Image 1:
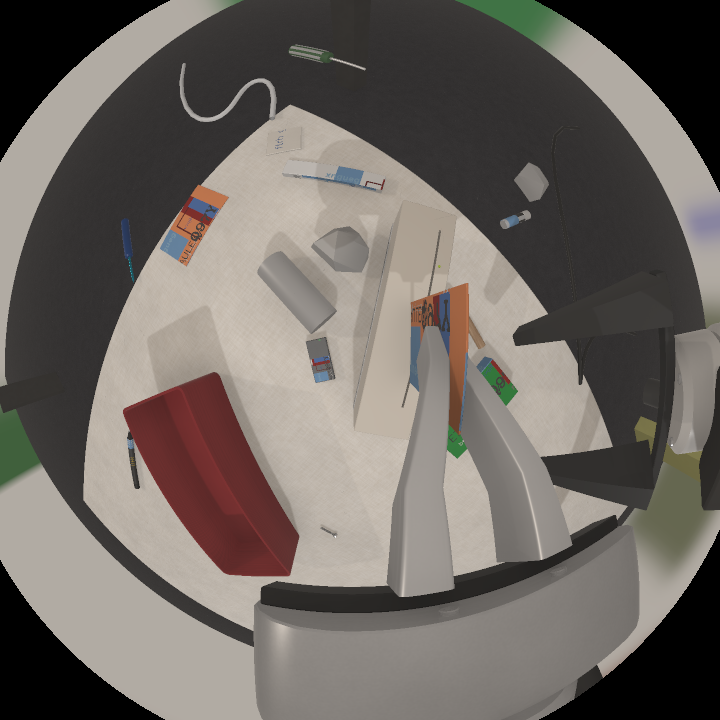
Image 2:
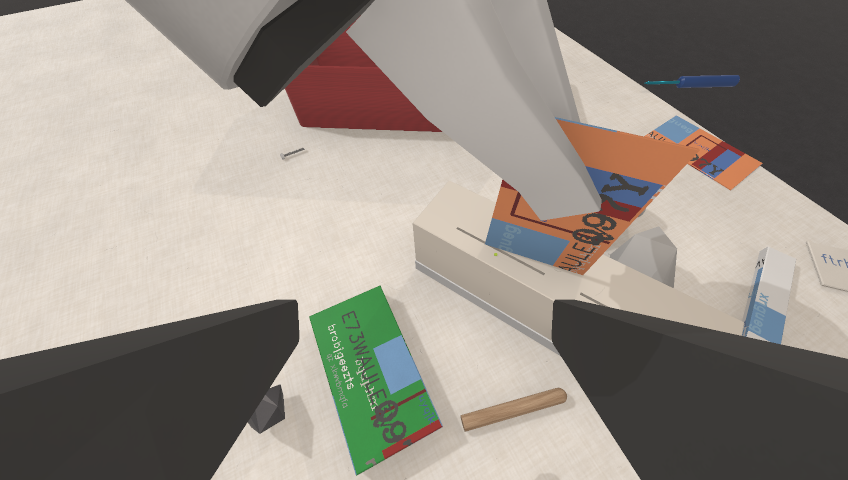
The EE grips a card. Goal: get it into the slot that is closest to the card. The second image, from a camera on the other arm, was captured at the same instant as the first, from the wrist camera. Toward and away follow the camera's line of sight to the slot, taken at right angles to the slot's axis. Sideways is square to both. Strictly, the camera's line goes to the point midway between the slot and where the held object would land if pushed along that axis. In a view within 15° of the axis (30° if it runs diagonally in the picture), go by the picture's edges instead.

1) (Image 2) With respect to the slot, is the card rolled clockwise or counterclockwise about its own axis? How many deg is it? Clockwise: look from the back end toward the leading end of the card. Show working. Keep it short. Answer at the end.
Across its leading end, its midline runs from [487, 244] to [580, 274]
Matched to the slot, that would run from [490, 237] to [577, 282]
So it's rolled about 12° counterclockwise
=> counterclockwise, 12°
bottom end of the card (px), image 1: [411, 342]
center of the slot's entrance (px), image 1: [412, 370]
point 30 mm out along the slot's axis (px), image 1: [424, 379]
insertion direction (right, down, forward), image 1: [0.00, -0.15, 0.99]
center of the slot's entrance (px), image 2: [498, 250]
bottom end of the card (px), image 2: [532, 258]
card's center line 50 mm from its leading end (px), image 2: [565, 200]
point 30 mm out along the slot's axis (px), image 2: [509, 218]
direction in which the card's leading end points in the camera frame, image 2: [0.02, 0.52, 0.85]
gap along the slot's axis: 0.2 mm
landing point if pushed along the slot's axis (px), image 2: [532, 258]
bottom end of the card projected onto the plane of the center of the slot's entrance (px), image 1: [411, 342]
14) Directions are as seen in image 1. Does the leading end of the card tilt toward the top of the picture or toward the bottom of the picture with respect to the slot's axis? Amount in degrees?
0°
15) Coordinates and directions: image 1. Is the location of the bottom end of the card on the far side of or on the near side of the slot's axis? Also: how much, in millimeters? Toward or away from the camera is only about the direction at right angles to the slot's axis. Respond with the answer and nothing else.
near side, 10.1 mm
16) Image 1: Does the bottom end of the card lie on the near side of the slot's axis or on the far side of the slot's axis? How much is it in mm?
near side, 10.1 mm
